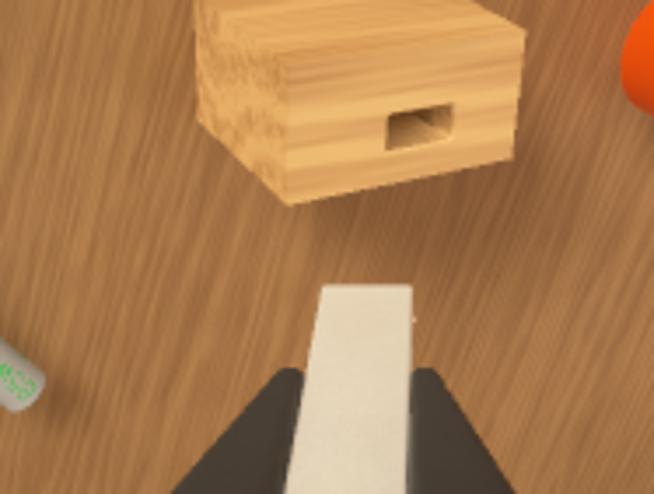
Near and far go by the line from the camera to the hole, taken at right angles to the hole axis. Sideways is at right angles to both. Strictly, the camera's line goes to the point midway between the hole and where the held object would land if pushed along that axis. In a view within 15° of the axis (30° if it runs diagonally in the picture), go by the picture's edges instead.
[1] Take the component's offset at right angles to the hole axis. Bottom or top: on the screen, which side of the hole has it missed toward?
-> bottom
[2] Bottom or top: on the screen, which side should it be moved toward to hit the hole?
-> top
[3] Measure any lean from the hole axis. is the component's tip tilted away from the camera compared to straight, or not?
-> yes
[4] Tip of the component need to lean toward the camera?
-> Yes
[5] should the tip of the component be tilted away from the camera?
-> no
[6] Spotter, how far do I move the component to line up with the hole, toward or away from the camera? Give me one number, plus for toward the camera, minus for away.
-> -16 mm
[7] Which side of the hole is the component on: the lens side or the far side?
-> the lens side
